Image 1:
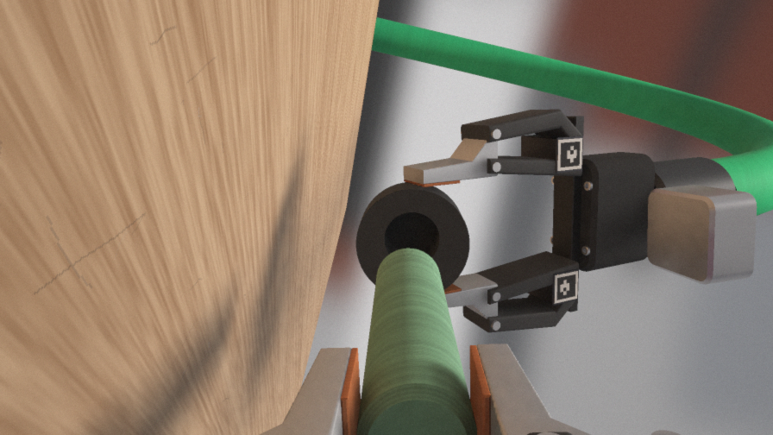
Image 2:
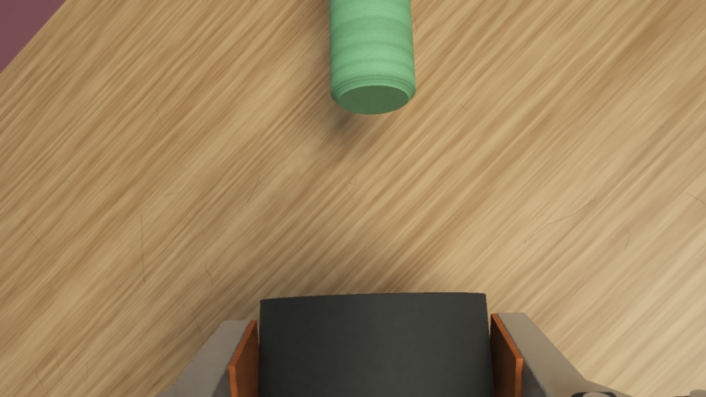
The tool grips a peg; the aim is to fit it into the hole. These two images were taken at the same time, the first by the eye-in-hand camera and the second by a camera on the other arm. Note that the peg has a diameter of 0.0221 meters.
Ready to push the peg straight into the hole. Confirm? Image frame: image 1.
No. Move the peg 2 mm to the right and 1 mm toward the top of the picture. Then push it straight in.
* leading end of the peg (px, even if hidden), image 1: (408, 277)
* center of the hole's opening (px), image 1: (411, 239)
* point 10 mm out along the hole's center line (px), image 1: (412, 245)
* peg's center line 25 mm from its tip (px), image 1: (409, 303)
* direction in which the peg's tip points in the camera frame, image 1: [0.01, -0.20, 0.98]
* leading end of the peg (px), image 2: (373, 100)
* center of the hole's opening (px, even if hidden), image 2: (384, 297)
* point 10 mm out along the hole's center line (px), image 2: (382, 253)
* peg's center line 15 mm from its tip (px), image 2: (371, 48)
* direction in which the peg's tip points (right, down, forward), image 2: [0.03, 0.97, -0.23]
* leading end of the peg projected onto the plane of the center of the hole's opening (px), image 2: (380, 297)
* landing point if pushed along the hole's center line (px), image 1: (407, 241)
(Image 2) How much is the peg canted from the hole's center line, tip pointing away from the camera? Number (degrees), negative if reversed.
+1
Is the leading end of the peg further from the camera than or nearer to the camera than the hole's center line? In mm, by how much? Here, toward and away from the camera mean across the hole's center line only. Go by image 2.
further, 2 mm
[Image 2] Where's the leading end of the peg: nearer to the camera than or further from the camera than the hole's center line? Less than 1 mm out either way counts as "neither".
further
